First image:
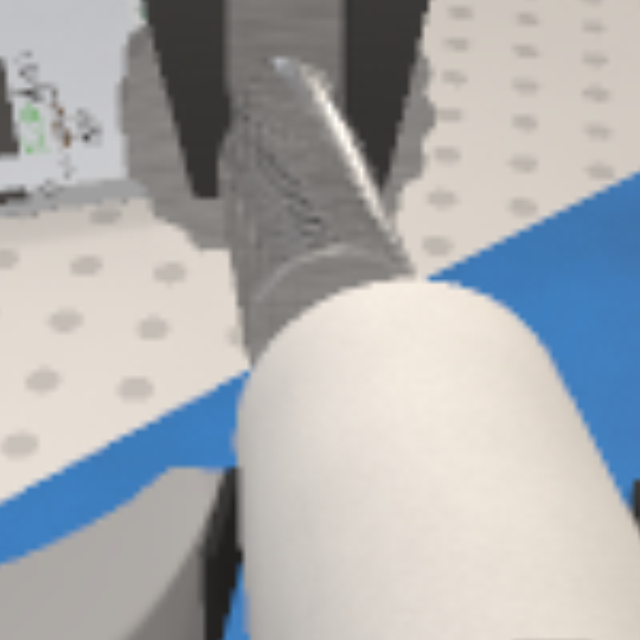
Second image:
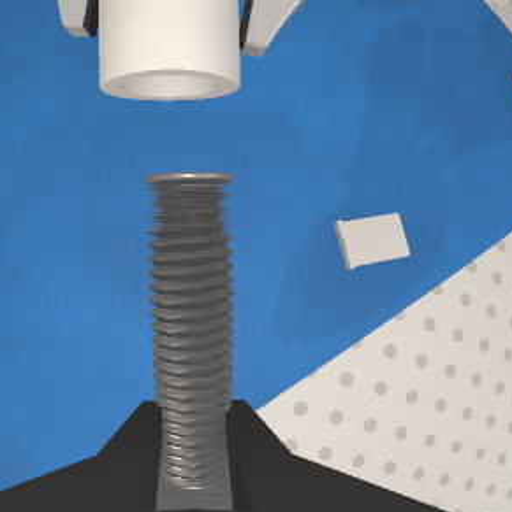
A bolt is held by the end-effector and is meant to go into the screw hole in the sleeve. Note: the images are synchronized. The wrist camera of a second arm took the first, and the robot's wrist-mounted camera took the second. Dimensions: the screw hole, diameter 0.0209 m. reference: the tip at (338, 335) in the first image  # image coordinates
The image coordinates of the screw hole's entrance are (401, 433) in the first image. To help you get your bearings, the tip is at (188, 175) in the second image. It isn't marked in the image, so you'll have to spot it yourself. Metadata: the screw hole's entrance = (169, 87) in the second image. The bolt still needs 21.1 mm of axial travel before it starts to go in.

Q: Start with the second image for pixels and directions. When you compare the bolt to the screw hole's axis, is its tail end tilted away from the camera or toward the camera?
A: toward

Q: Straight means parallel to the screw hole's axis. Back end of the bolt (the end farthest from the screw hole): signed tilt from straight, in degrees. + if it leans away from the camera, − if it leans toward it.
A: -1.8°

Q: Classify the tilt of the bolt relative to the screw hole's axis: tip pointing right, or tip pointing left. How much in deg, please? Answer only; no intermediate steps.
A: 1.5° left

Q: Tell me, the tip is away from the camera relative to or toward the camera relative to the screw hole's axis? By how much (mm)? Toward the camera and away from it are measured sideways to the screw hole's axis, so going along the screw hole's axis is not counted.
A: 1 mm toward
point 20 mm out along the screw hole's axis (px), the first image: (376, 345)
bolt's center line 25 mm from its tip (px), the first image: (313, 246)
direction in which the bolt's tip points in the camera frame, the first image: [0.14, 0.52, -0.84]
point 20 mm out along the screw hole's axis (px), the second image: (171, 170)
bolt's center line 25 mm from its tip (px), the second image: (191, 282)
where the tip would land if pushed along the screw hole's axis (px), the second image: (187, 86)
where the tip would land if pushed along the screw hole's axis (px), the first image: (359, 427)
